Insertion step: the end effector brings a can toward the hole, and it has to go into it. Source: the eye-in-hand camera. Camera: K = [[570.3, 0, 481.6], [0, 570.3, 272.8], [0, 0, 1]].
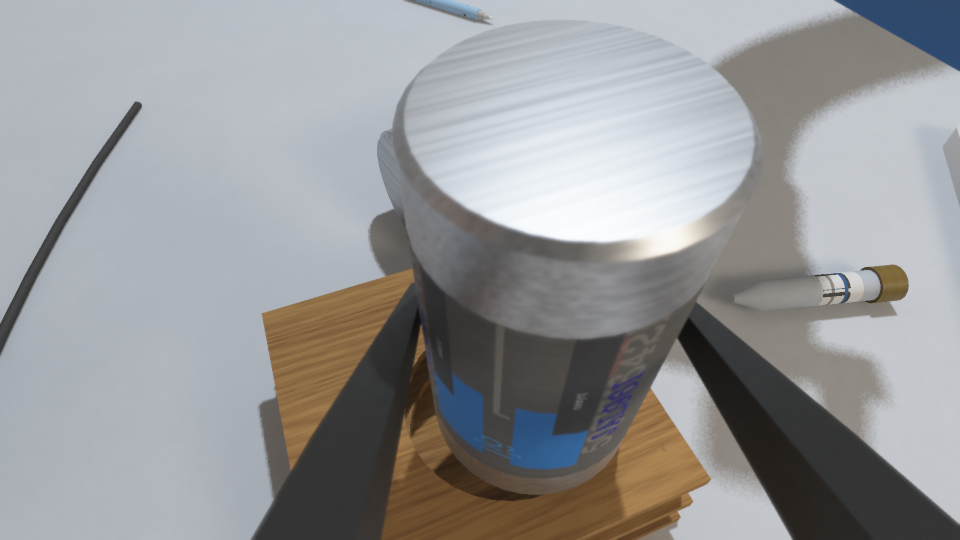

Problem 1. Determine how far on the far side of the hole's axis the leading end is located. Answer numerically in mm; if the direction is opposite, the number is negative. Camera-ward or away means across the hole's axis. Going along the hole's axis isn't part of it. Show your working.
Leading end at [530, 398], hole at [505, 397]
Gap along the axis ≈ 8.8 mm
Pushed straight in, it lands at [528, 412]
Its miss has a component of 12.1 px nearer to the camera
Scale that way ≈ 2.87 px/mm
Offset = 12.1 / 2.87 = 4.2 mm
Answer: -4.2
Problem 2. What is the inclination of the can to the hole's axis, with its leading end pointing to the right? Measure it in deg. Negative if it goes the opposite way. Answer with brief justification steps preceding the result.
Leading end at [530, 398]
50 mm back along its center line: [545, 305]
If it were straight, that would be at [542, 296]
The difference has a component of 2.9 px to the right
At about 4.31 px/mm, that's 2.9 / 4.31 = 0.7 mm
Its back end leans asin(0.7 / 50) = 1° that way, so its leading end points to the left
Answer: -1
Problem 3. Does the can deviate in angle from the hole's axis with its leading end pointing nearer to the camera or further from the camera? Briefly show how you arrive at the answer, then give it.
If it were straight, the can would be seen about 28° from end-on
It's seen about 25° from end-on
Its back end leans 28 - 25 = 3° nearer to the camera, so its leading end points further from the camera
Answer: further
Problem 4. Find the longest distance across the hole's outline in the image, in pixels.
204 px
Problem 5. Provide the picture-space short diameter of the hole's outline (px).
184 px
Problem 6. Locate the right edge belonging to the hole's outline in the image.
[607, 407]
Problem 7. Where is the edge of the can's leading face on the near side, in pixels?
[524, 488]
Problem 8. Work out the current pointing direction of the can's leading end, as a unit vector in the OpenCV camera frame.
[0.00, 0.60, 0.80]
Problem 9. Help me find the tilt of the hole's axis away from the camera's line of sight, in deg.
28 degrees
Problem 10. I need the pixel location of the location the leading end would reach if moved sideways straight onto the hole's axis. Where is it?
[506, 383]
